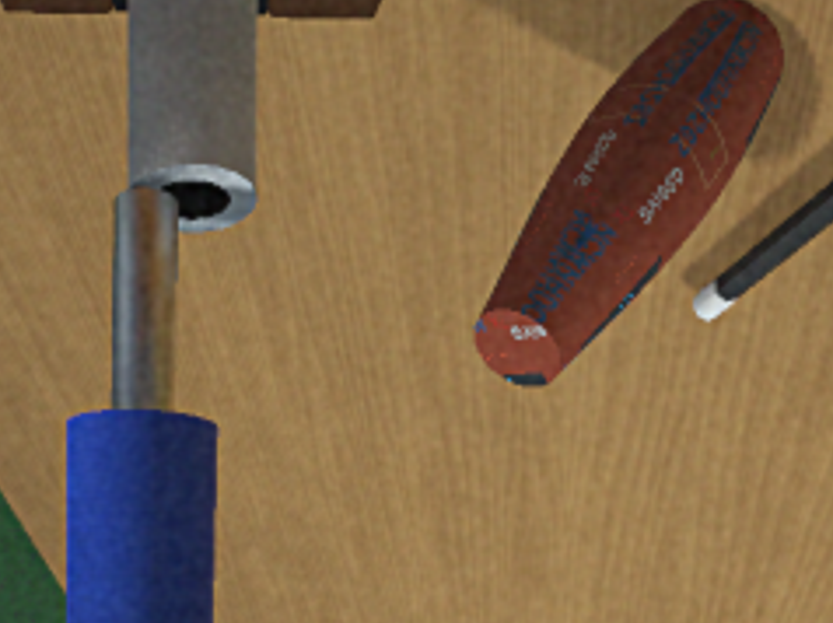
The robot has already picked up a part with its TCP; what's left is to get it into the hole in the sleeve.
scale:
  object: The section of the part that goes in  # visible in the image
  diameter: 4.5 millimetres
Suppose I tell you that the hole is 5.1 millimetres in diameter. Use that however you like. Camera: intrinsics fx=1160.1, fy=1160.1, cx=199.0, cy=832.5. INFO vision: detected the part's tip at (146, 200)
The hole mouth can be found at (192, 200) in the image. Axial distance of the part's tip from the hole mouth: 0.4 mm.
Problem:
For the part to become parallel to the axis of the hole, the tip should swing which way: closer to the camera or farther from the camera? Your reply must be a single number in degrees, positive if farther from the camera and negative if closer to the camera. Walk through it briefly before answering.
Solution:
Tip at (146, 200)
20 mm back along its center line: (141, 502)
If it were straight, that would be at (147, 495)
The difference has a component of 9.6 px farther from the camera
At about 3.92 px/mm, that's 9.6 / 3.92 = 2.4 mm
Its rear end leans asin(2.4 / 20) = 7° that way, so its tip points closer to the camera
=> 7
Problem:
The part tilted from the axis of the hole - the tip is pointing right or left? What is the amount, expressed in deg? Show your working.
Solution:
Tip at (146, 200)
20 mm back along its center line: (141, 502)
If it were straight, that would be at (147, 495)
The difference has a component of 6.5 px left
At about 14.41 px/mm, that's 6.5 / 14.41 = 0.5 mm
Its rear end leans asin(0.5 / 20) = 1° that way, so its tip points right
=> right, 1°
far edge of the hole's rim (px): (191, 219)
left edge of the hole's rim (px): (155, 199)
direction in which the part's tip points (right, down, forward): [0.02, -0.99, -0.14]
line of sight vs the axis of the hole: 62°
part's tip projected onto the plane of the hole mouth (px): (146, 194)
